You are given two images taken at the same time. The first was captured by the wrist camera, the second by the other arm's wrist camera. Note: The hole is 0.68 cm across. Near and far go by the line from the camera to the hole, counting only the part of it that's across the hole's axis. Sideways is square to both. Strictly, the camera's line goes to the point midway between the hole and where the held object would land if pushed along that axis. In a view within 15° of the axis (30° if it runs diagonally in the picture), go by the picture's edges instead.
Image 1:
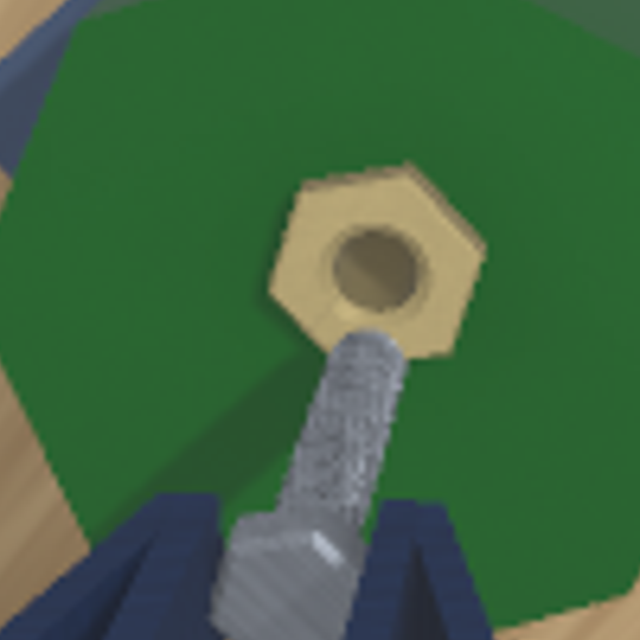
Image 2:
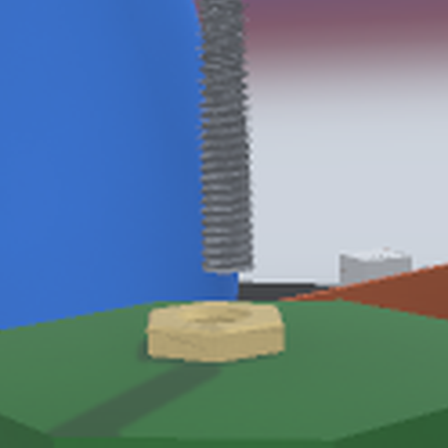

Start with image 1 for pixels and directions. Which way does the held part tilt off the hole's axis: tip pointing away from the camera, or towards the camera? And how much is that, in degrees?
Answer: 0°
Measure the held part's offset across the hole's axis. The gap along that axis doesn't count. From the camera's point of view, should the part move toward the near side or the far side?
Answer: Toward the near side.
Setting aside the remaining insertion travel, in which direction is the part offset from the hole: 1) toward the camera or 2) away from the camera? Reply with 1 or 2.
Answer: 2
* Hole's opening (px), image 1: [374, 276]
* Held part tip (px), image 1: [368, 363]
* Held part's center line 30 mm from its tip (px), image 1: [311, 541]
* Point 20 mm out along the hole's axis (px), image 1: [340, 375]
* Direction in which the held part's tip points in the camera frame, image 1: [-0.02, -0.43, 0.90]
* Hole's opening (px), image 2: [214, 315]
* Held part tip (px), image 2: [228, 269]
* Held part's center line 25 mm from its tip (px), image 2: [222, 34]
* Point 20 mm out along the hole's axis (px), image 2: [209, 138]
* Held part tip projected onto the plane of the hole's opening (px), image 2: [229, 323]
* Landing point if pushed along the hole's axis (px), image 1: [377, 334]
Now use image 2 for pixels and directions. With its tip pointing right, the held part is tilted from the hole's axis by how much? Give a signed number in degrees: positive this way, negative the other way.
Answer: 0
